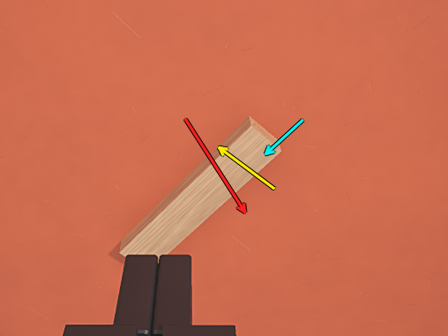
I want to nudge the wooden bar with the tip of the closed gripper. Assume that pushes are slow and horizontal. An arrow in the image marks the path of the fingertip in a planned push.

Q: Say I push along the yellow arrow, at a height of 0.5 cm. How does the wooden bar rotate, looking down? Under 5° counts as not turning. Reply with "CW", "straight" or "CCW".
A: CCW
